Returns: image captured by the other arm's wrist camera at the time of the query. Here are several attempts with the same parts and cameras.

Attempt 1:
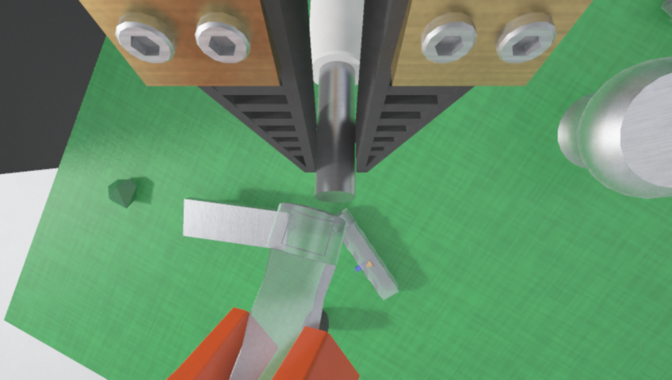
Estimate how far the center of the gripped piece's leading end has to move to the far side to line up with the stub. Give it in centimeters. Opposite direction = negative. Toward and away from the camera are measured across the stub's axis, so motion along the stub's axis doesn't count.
0.09
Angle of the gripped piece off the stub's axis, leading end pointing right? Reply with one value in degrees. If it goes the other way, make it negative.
14

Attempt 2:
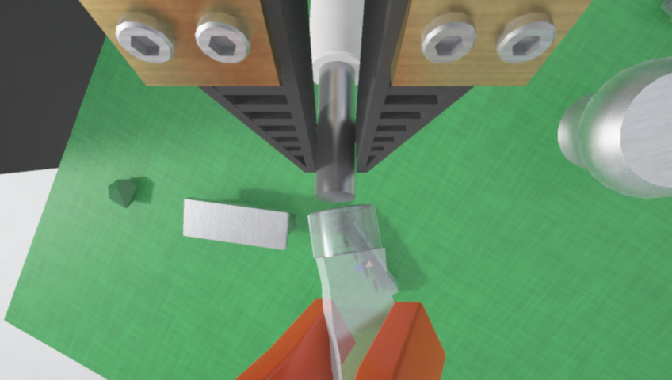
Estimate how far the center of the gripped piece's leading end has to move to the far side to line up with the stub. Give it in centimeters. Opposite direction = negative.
-0.20
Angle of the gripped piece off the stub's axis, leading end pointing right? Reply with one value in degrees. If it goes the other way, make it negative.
-10

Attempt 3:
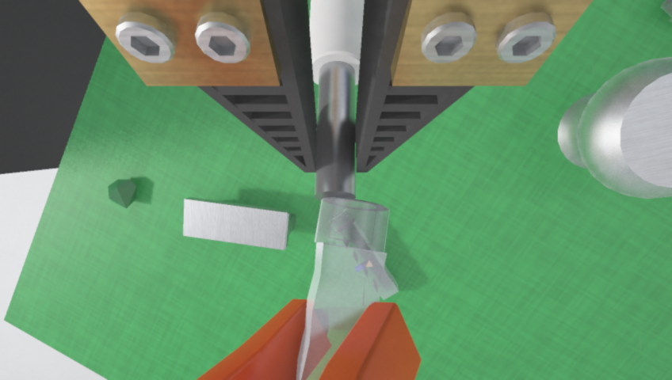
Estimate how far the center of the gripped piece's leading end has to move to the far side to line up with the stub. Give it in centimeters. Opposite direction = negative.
-0.02
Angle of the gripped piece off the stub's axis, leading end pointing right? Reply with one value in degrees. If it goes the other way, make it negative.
8

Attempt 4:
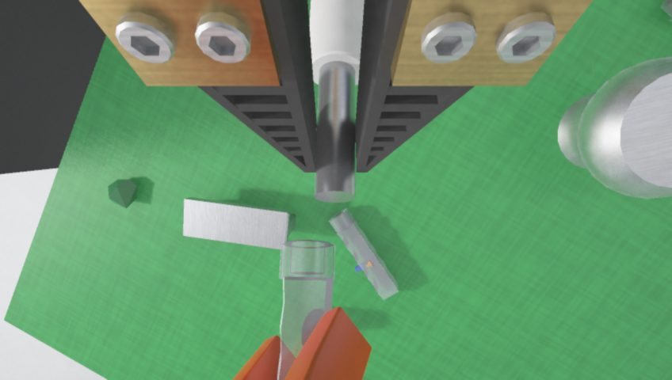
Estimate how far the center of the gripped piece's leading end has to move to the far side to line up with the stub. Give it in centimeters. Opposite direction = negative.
-2.98
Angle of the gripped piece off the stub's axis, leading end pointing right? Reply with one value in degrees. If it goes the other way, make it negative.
0
